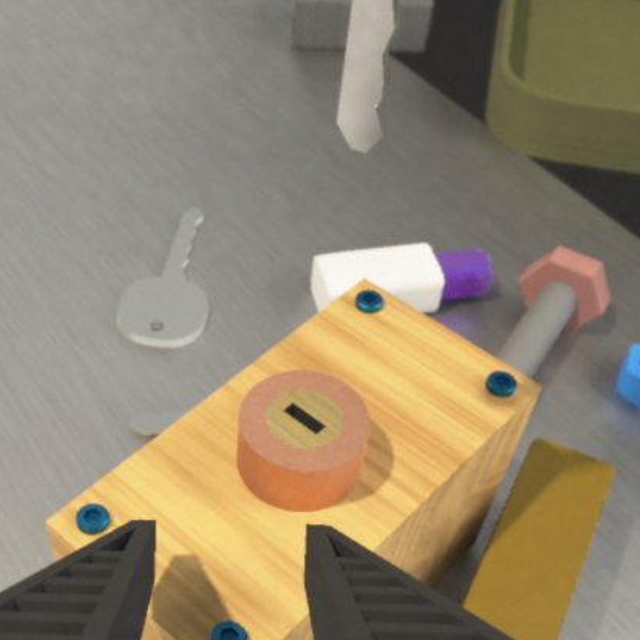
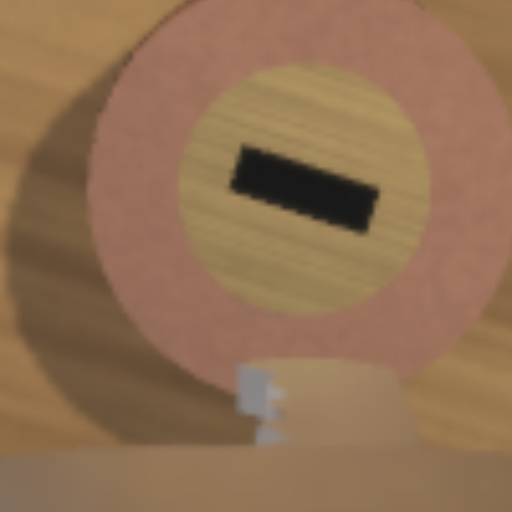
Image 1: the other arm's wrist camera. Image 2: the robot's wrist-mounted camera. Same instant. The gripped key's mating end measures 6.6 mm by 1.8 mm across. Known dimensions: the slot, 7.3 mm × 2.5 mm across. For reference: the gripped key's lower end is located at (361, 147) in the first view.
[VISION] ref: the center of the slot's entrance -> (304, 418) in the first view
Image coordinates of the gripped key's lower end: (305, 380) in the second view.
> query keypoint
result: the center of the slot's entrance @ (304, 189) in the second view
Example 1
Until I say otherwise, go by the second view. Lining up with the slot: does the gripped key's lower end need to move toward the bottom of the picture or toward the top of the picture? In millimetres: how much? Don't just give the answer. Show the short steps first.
Tip at (305, 380), slot at (304, 189)
Gap along the axis ≈ 49.2 mm
Pushed straight in, it lands at (278, 273)
Its miss has a component of 83.5 px toward the bottom of the picture
Scale that way ≈ 20.01 px/mm
Offset = 83.5 / 20.01 = 4.2 mm
Answer: 4.2 mm up
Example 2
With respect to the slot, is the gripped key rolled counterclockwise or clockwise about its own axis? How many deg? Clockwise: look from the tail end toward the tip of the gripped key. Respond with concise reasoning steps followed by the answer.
Across its tip, its midline runs from (280, 380) to (330, 381)
Matched to the slot, that would run from (282, 373) to (329, 388)
So it's rolled about 17° counterclockwise
Answer: 17° counterclockwise
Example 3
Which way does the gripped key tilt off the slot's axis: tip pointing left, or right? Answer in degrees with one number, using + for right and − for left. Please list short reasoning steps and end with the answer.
Tip at (305, 380)
30 mm back along its center line: (330, 479)
If it were straight, that would be at (330, 479)
The difference has a component of 0.0 px left
At about 30.09 px/mm, that's 0.0 / 30.09 = 0.0 mm
Its tail end leans asin(0.0 / 30) = 0° that way
Answer: 0
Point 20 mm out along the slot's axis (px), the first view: (316, 331)
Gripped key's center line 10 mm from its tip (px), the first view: (372, 72)
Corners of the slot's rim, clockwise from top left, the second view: (243, 143), (381, 188), (365, 236), (227, 190)
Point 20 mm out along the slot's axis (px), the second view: (316, 219)
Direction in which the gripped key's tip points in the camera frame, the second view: [-0.01, -0.06, 1.00]
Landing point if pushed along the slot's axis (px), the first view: (321, 404)
